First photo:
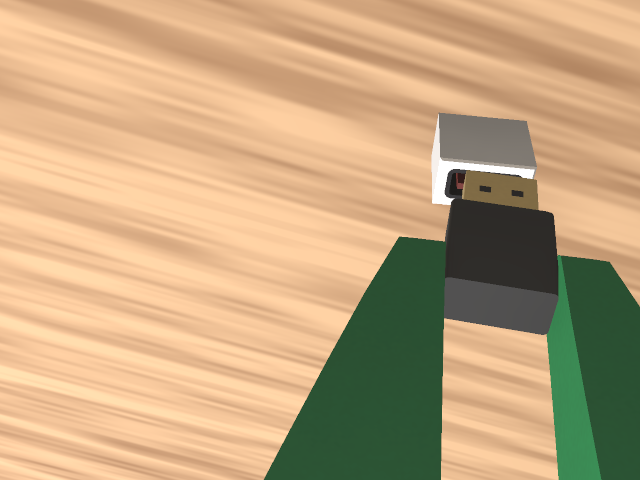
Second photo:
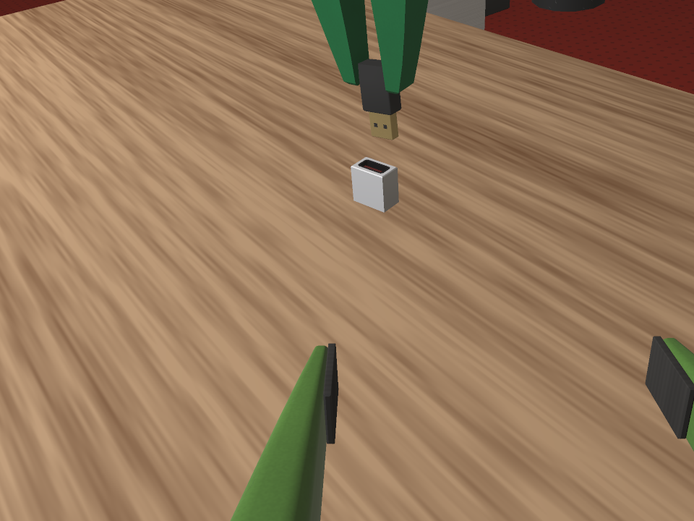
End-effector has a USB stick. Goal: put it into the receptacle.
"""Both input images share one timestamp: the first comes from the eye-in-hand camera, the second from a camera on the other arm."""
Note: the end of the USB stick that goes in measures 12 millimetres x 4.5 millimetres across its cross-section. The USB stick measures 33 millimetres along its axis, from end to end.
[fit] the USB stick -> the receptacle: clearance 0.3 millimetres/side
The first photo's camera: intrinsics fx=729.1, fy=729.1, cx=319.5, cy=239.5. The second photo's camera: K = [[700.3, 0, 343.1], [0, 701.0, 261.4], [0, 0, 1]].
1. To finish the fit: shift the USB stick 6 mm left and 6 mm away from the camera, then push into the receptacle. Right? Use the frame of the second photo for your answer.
Not yet. That move goes the wrong way. Swing the USB stick's rear end 3 degrees right and 5 degrees towards the camera, pivoting on its tip. Shift the USB stick 6 mm left and 6 mm towards the camera. Then guide it straight in.
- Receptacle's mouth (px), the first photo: (483, 186)
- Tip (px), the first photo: (499, 185)
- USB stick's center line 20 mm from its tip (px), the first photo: (497, 252)
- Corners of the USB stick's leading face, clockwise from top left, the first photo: (466, 169), (537, 178), (531, 201), (462, 191)
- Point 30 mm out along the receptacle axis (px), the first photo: (495, 291)
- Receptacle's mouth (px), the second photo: (373, 166)
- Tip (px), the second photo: (385, 136)
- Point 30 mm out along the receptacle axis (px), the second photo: (369, 103)
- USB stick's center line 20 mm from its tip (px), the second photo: (380, 92)
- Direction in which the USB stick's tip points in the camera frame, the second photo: [0.13, 0.85, 0.52]
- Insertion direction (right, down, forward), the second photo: [0.08, 0.80, 0.60]
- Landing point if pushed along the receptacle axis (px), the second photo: (386, 159)
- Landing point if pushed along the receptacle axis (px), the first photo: (494, 151)
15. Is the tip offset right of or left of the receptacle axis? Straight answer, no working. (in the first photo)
Right
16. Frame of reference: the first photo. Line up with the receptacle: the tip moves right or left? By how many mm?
3 mm left
